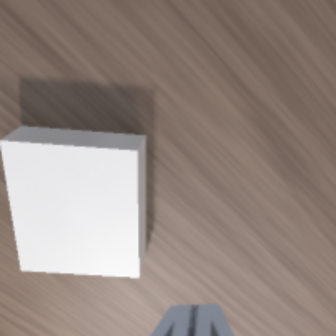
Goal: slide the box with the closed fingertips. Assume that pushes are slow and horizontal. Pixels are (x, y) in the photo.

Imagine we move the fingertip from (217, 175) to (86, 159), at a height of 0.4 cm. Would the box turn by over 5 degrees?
Yes
